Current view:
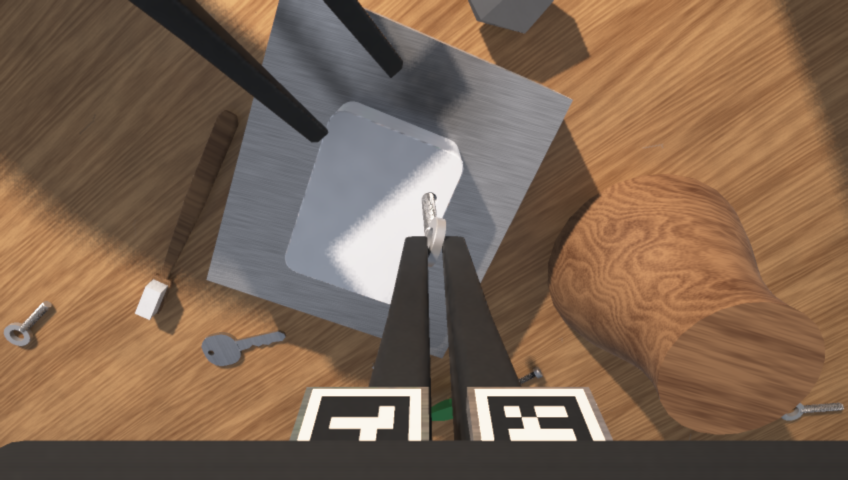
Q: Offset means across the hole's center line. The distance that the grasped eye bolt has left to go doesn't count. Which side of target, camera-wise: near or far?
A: Near.

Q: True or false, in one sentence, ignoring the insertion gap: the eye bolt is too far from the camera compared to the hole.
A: False, it is not too far from the camera.

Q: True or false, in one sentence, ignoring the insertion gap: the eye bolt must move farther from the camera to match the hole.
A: True, it must move farther from the camera.

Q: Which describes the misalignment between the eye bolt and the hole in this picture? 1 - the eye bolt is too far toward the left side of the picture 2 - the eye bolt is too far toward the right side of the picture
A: 1

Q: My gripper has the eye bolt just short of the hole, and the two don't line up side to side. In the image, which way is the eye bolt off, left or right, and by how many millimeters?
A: Left, 0.8 mm

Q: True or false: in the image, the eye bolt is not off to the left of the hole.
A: False

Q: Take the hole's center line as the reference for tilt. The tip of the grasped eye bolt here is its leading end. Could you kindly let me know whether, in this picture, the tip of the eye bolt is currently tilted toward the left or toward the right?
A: The tip is tilted toward the left.

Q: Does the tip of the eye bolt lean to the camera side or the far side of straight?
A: It leans to the camera side, by 6°.
